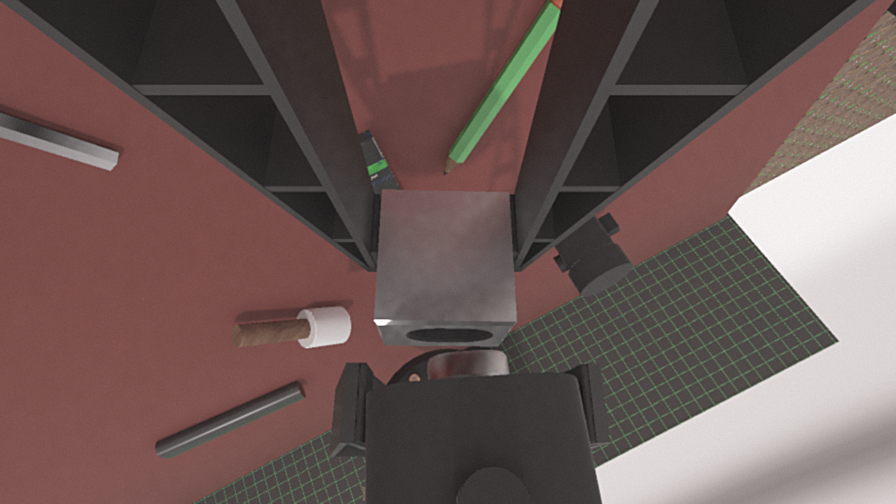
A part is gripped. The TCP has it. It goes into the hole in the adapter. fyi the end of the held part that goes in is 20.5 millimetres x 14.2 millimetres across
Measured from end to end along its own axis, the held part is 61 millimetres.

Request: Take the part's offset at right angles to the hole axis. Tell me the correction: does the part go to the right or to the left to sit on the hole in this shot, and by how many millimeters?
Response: To the left, 4.5 millimeters
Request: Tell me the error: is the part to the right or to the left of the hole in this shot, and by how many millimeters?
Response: To the right, 4.5 millimeters
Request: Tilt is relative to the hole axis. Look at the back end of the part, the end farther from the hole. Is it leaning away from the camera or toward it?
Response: Toward it
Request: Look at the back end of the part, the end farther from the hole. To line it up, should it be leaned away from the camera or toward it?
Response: Away
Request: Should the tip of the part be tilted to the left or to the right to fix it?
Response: The tip should be tilted to the right.
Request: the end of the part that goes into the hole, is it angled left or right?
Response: left
